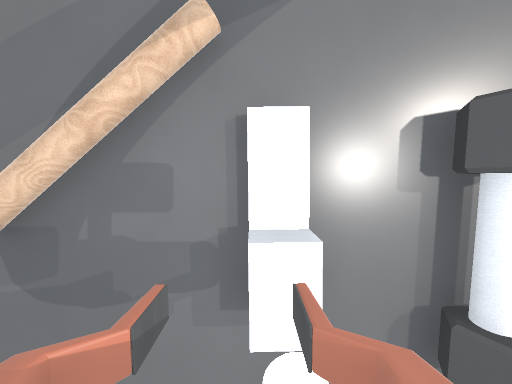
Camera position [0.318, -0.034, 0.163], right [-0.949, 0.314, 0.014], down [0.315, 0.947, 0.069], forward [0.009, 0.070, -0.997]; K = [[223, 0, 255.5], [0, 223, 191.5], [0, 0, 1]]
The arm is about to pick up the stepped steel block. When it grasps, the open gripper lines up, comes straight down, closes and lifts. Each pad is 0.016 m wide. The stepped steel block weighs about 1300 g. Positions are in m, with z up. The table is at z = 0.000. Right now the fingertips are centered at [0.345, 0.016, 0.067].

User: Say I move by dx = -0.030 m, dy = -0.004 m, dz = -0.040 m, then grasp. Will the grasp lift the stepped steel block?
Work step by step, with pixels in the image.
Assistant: Open fingertips: [236, 245] and [325, 245]
Their height above the table: 0.027 m
Way in: clear.
The fingers overlap it by 0.019 m from their tips.
Width at the pads: 0.040 m
Once gripped, the pads press on it head-on.
Weight: about 1300 g
Center of mass: [279, 241], 0.003 m horizontally from the middle of where it's gripped
The pads can hold that.
Answer: Yes.
